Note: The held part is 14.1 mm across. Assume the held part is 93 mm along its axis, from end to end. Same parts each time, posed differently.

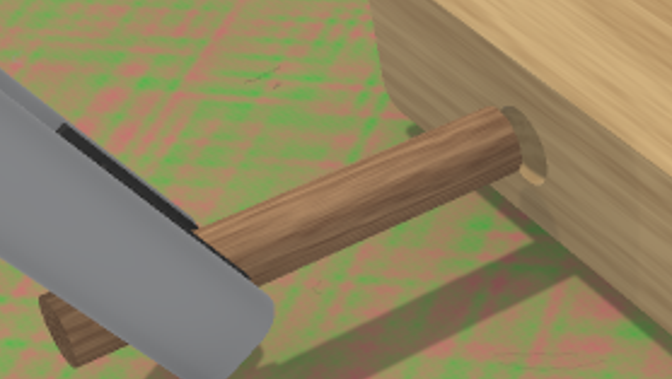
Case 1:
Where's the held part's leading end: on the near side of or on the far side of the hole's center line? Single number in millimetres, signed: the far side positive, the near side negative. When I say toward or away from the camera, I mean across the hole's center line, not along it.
+2
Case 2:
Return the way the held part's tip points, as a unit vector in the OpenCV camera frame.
[0.78, -0.42, 0.47]

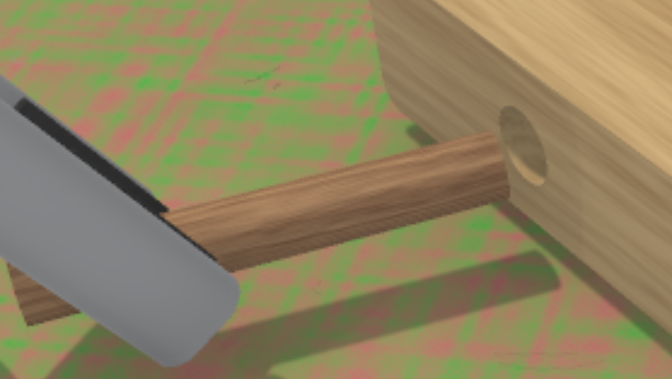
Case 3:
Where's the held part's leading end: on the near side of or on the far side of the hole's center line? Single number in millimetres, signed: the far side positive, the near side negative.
+1
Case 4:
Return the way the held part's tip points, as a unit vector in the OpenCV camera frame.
[0.92, -0.28, 0.26]

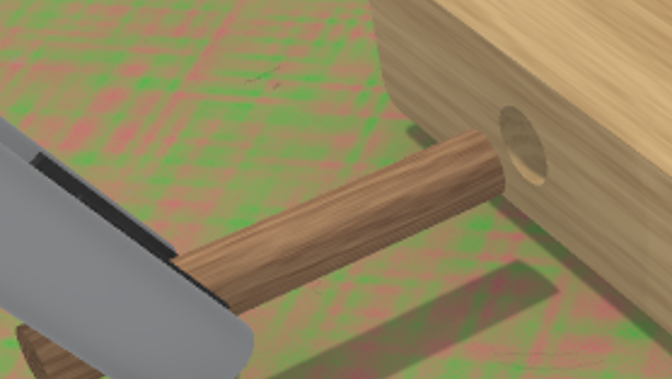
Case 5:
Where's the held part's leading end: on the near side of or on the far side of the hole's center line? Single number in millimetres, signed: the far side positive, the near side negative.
0
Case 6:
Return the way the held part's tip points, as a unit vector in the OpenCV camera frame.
[0.78, -0.42, 0.46]

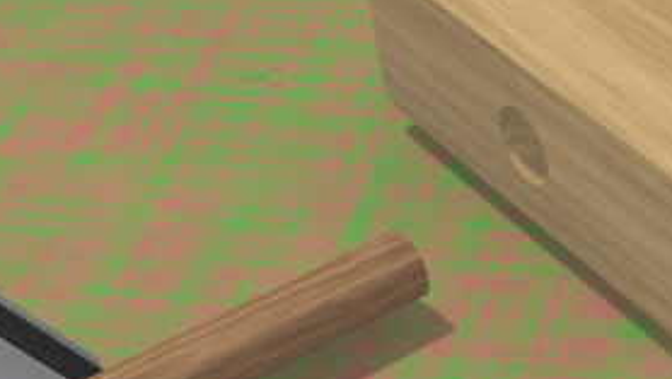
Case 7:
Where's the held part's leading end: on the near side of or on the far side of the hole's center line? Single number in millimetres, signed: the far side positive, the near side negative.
+8
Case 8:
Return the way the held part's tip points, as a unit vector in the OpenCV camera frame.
[0.75, -0.44, 0.48]

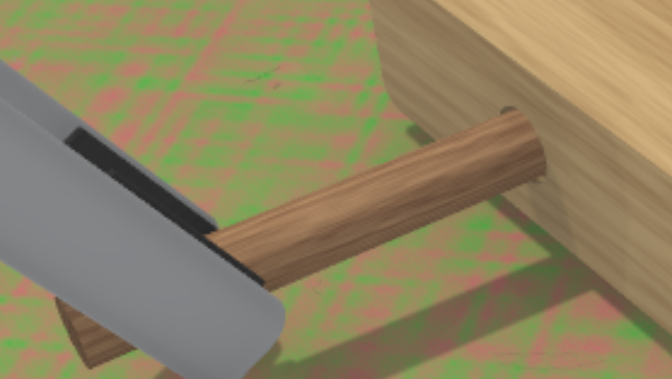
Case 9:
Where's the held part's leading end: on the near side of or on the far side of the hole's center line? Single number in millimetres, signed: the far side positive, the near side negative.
-4
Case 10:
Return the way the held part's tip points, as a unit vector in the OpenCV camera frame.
[0.82, -0.41, 0.40]

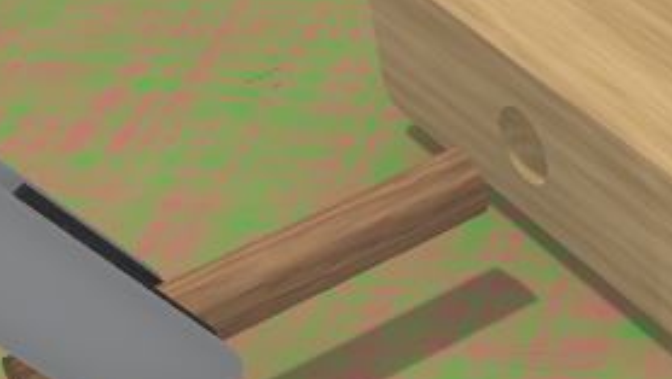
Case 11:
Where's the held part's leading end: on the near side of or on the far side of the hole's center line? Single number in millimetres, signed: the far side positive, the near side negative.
+1
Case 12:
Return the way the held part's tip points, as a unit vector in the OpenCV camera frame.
[0.76, -0.44, 0.47]
